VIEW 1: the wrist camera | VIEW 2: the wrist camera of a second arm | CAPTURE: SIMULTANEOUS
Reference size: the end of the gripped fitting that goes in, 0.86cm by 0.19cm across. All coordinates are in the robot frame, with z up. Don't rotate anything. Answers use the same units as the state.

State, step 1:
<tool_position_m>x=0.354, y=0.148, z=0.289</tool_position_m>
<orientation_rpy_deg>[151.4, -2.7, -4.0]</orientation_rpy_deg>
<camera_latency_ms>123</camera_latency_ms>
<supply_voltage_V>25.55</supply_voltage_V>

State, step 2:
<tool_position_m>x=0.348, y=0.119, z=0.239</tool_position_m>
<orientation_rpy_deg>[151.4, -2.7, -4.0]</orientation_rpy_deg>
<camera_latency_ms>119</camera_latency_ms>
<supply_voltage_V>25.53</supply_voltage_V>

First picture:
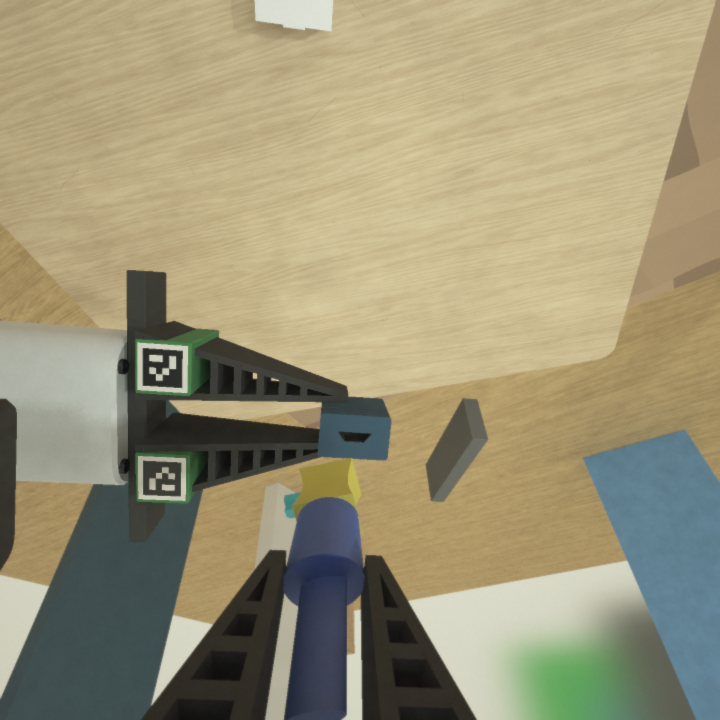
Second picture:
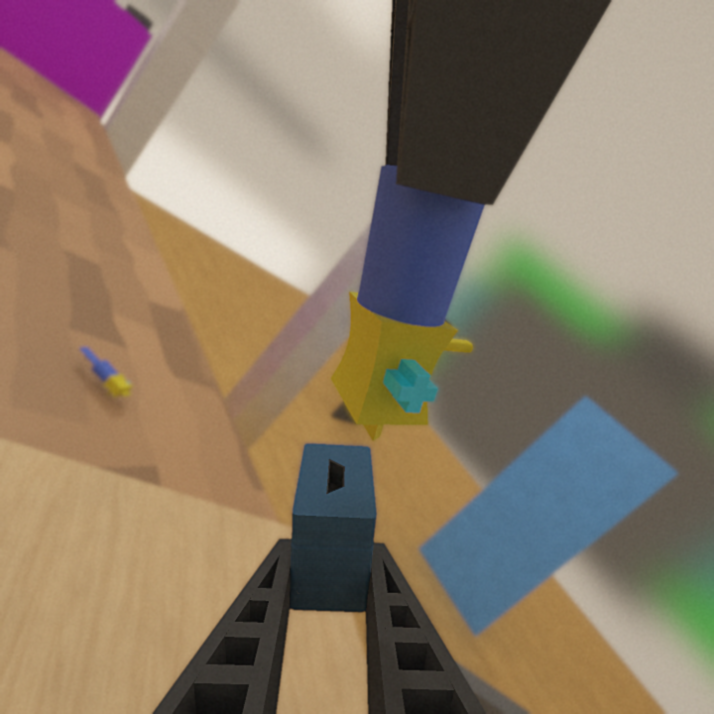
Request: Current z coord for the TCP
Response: 0.239

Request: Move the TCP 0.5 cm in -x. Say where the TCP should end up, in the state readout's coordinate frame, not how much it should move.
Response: x=0.343, y=0.119, z=0.239

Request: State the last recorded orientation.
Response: [151.4, -2.7, -4.0]

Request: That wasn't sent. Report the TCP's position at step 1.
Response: x=0.354, y=0.148, z=0.289
